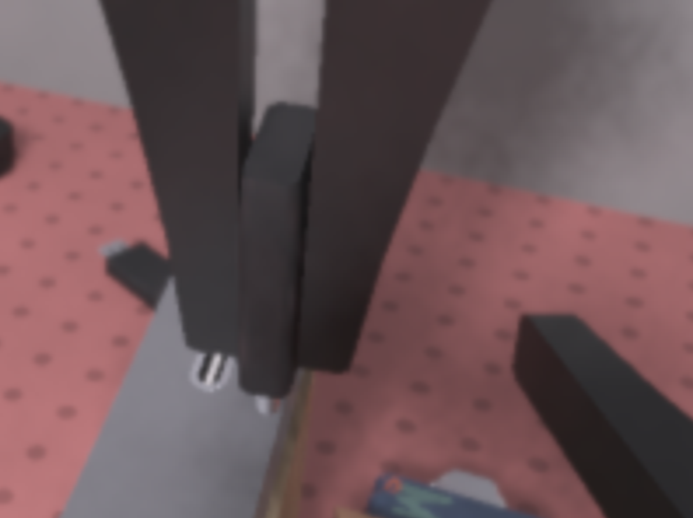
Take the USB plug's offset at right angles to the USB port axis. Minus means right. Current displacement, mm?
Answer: -7.6 mm
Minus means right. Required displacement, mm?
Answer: 7.6 mm
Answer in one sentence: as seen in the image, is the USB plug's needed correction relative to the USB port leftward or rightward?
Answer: Its needed correction is leftward.
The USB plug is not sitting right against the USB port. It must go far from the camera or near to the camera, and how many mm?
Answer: Far from the camera, by 5.1 mm.
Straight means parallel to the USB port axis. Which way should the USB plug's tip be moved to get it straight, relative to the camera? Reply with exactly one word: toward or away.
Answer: toward
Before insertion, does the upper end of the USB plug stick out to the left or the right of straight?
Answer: left
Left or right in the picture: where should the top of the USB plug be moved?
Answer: Right
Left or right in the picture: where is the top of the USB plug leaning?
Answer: Left
